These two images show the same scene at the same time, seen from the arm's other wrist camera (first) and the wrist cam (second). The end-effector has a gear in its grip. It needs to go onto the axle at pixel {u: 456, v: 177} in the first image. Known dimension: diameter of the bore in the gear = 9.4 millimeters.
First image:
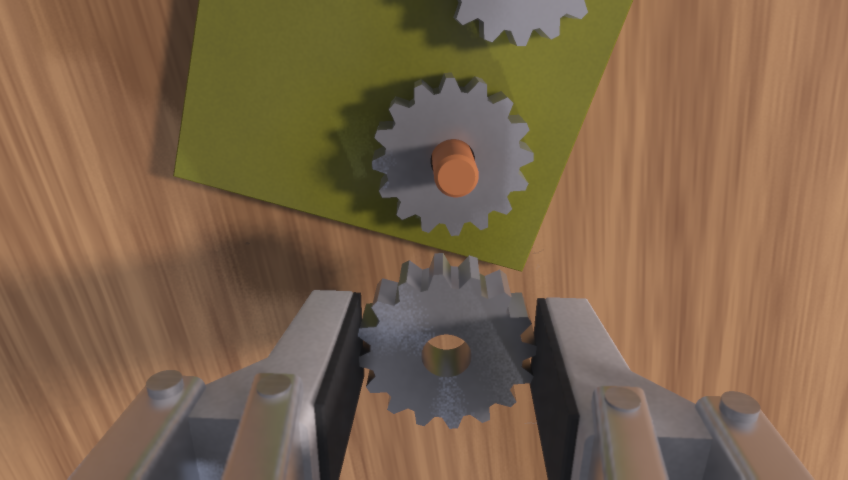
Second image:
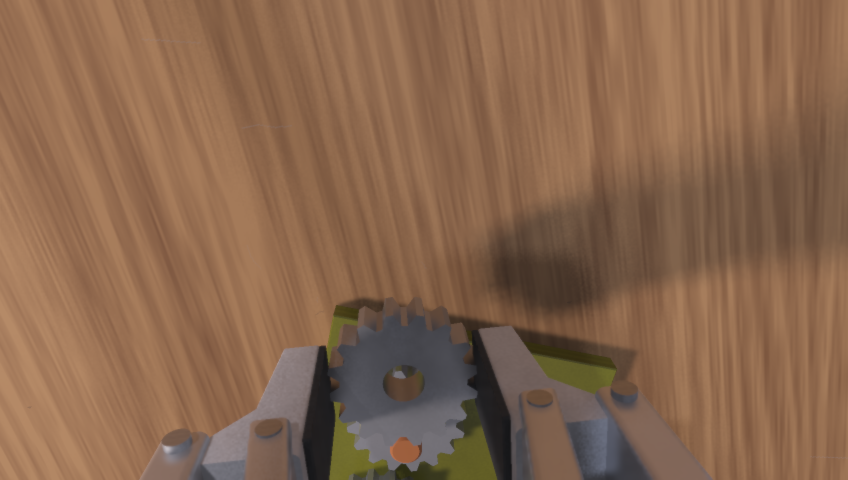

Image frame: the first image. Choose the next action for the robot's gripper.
Swing the gear's tail end 3° right, pivoting on its leading end. Move the gear 6.2 mm right and 29.9 mm toward the camera. Then guide it straight on.
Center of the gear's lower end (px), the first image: [446, 329]
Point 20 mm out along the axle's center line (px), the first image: [465, 213]
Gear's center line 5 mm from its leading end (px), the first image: [446, 343]
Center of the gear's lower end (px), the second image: [402, 361]
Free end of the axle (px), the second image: [405, 451]
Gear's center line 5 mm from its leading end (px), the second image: [403, 372]
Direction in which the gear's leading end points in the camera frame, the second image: [-0.07, -0.31, 0.95]
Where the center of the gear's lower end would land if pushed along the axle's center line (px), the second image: [402, 349]
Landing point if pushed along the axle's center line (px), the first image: [445, 316]
